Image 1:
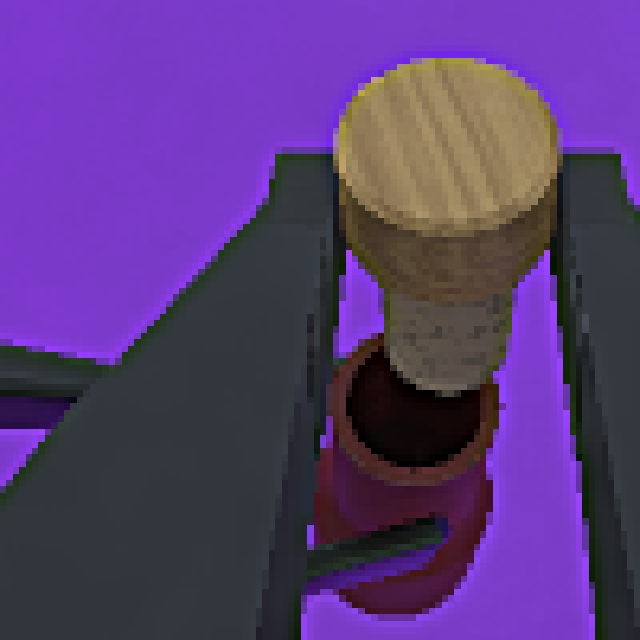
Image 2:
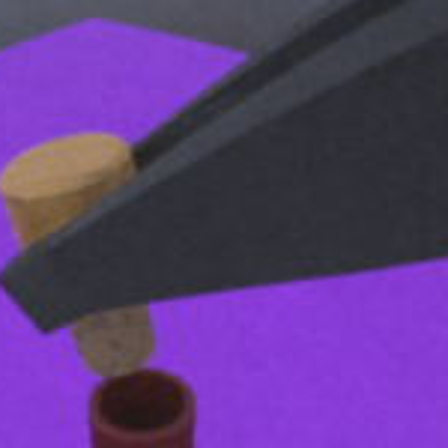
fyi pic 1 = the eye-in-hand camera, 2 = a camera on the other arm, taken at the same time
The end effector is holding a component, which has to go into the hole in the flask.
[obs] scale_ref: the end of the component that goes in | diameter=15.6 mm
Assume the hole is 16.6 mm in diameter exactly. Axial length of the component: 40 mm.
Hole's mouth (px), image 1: [415, 403]
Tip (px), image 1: [447, 339]
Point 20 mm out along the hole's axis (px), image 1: [422, 354]
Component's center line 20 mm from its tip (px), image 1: [447, 248]
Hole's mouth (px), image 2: [141, 400]
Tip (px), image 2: [118, 351]
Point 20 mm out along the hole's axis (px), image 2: [140, 315]
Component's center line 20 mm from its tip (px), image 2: [92, 262]
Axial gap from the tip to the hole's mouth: 8 mm
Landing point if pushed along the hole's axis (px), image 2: [120, 382]
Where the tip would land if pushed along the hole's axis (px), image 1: [444, 358]
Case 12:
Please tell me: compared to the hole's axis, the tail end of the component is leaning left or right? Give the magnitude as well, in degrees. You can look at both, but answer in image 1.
Left, 5 degrees
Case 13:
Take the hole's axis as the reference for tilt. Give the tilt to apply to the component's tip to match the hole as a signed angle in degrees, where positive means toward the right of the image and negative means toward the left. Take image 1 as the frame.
-5°
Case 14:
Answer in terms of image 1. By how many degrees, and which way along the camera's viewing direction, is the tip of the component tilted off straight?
11° toward the camera
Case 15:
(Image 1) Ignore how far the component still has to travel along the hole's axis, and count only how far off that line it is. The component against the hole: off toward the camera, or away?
away
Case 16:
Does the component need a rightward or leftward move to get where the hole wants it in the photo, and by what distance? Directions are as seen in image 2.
Rightward, 4 mm
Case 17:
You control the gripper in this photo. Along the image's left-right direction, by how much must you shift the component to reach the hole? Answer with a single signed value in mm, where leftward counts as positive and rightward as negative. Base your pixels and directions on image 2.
-4 mm
